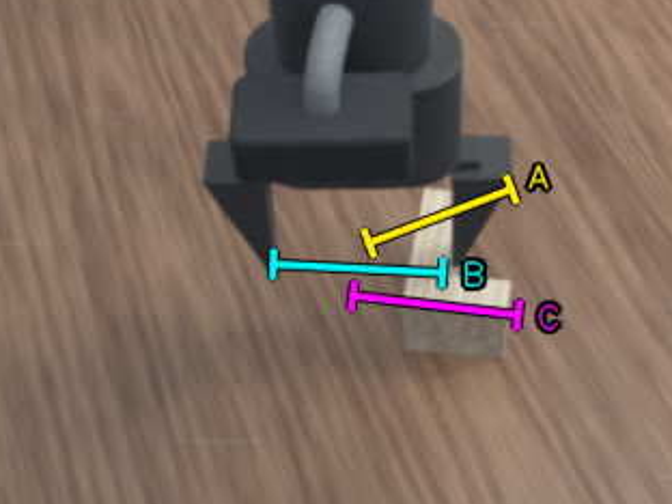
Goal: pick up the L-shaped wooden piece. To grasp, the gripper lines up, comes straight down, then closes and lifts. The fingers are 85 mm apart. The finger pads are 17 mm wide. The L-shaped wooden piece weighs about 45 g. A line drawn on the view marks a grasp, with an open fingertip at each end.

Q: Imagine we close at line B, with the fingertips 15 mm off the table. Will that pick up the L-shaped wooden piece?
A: No.
